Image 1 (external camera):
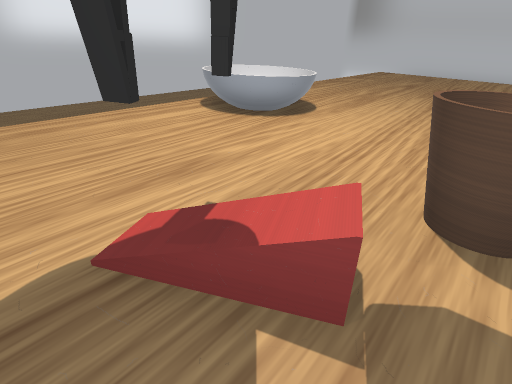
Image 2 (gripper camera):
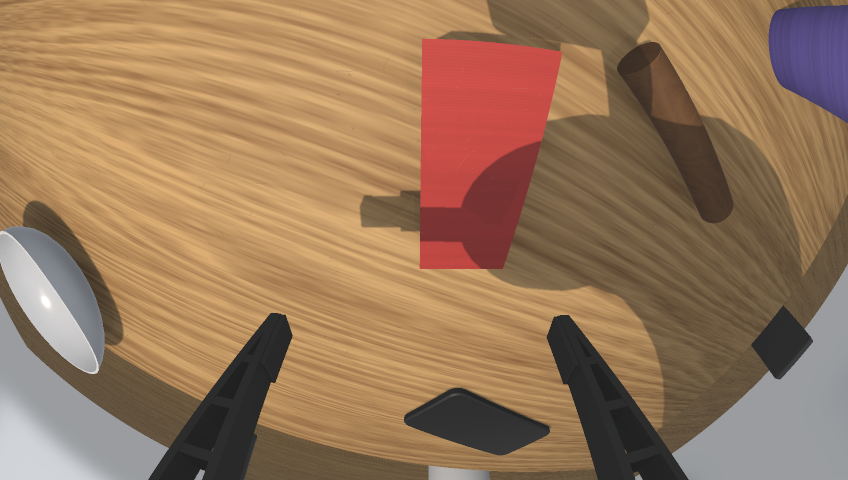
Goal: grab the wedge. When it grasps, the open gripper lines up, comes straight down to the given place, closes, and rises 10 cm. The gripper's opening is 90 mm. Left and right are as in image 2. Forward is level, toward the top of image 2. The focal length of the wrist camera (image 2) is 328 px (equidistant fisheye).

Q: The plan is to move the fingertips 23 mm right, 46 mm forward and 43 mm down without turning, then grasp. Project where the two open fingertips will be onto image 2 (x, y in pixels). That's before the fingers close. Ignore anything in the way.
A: [361, 155] and [588, 163]

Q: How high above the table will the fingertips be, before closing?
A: 36 mm

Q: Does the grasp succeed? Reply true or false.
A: false
